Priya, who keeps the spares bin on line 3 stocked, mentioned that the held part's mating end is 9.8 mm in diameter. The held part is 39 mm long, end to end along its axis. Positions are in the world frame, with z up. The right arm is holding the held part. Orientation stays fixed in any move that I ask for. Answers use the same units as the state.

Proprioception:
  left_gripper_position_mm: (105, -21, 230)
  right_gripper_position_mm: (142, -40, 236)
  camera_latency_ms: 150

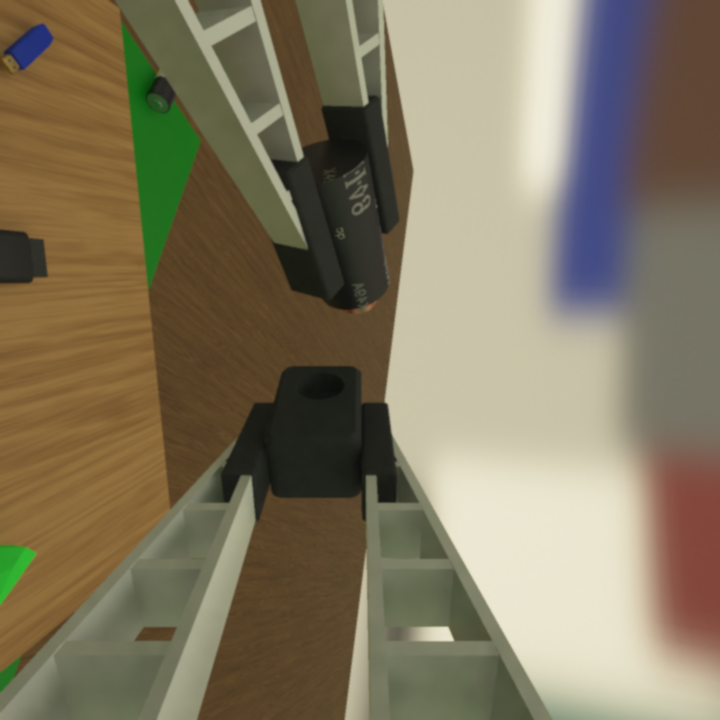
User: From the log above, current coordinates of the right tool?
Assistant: (142, -40, 236)

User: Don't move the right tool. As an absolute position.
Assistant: (142, -40, 236)
